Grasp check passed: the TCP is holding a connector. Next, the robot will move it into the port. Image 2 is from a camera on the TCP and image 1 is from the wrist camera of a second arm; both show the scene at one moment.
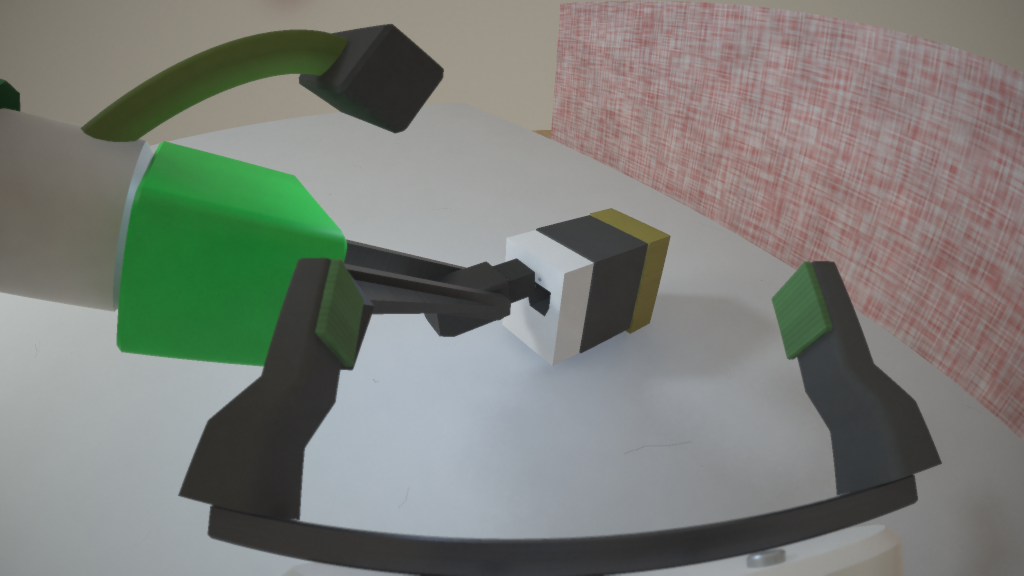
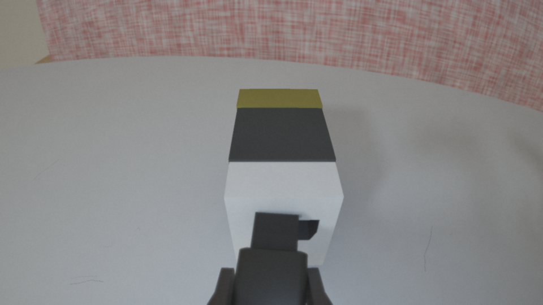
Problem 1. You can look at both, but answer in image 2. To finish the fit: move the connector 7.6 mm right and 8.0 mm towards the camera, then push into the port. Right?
No. That move goes the wrong way. Swing the connector's rear end 6 deg right and 5 deg towards the camera, pivoting on its leading end. Move the connector 7.6 mm right and 8.0 mm away from the camera. Then push it straight in.
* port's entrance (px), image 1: [538, 298]
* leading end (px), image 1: [526, 277]
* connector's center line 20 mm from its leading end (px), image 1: [489, 291]
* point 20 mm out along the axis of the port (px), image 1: [503, 311]
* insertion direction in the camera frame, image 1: [0.80, -0.28, 0.53]
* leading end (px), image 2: [276, 222]
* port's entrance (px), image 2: [297, 230]
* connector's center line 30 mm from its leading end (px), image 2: [269, 301]
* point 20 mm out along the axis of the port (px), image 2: [300, 276]
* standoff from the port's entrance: 1.2 mm
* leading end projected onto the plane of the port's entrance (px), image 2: [276, 220]
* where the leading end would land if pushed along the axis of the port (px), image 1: [528, 276]

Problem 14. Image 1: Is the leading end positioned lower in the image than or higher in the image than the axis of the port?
higher

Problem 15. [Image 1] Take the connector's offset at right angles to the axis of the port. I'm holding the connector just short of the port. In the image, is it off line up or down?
up

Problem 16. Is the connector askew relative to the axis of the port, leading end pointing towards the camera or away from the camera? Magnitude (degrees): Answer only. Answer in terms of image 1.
towards, 7 deg
